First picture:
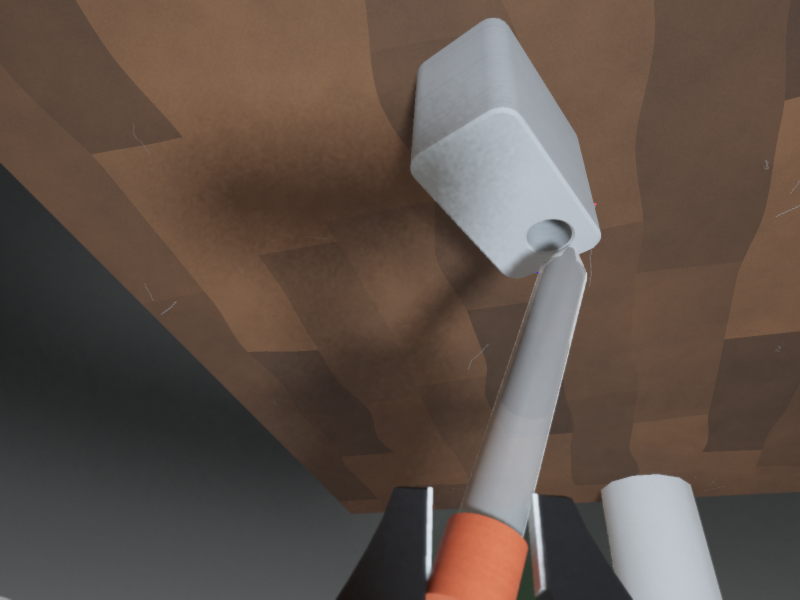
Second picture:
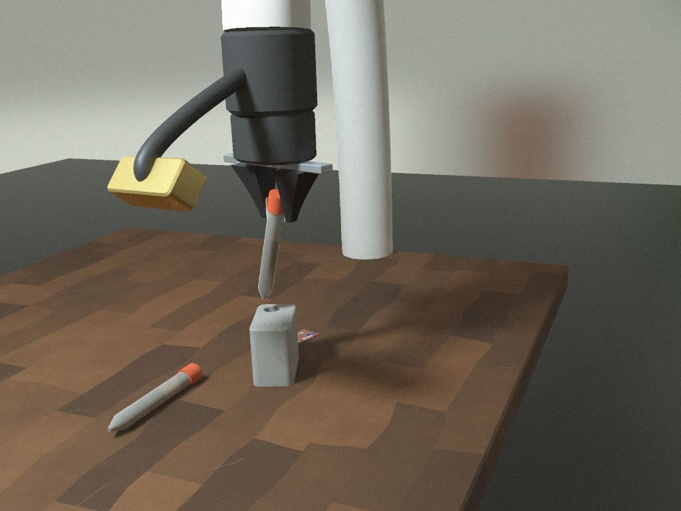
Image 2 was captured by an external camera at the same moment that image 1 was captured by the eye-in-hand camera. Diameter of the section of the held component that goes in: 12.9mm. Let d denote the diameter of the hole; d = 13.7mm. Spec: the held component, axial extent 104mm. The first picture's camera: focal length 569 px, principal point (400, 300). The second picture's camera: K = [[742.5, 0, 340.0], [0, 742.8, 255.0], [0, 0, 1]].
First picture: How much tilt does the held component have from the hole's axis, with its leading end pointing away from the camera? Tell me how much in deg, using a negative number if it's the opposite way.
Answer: 10

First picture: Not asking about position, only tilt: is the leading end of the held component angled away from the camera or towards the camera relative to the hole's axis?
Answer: Away

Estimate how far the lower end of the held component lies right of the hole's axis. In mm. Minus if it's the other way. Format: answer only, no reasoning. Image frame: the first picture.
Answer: 5

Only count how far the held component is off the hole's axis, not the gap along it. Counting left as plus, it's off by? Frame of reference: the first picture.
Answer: -5 mm

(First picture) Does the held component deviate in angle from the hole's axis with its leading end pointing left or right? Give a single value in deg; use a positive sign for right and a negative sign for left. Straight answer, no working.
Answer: 16

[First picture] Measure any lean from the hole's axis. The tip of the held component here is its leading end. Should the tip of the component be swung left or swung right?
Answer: It should be swung left.

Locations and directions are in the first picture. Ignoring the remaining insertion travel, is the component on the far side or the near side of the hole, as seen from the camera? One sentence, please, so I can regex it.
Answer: It is on the near side.

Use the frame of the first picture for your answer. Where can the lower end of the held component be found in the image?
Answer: (570, 248)

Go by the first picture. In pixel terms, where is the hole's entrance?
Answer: (549, 237)

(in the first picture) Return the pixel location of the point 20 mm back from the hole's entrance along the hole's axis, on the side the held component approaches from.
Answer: (557, 286)

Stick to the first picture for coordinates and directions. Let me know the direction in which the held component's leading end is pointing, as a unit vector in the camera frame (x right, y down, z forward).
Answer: [0.37, -0.67, 0.65]

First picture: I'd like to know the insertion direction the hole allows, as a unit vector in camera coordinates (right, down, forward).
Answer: [0.06, -0.77, 0.64]

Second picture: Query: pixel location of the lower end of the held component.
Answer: (263, 299)

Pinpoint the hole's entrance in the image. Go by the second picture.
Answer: (271, 308)

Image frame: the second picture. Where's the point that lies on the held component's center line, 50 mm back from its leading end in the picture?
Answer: (270, 250)

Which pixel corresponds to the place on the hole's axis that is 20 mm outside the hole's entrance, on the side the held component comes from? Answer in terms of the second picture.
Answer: (270, 287)

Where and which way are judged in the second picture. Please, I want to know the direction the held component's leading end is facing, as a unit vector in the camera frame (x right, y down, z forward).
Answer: [-0.17, 0.84, 0.52]

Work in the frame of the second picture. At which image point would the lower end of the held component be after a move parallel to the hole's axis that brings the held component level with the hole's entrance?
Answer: (264, 309)

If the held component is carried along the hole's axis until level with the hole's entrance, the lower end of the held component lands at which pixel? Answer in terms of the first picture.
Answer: (566, 226)

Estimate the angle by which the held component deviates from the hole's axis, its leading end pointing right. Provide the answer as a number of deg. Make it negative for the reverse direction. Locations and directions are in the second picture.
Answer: -10

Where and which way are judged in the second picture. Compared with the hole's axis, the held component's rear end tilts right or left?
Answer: Right
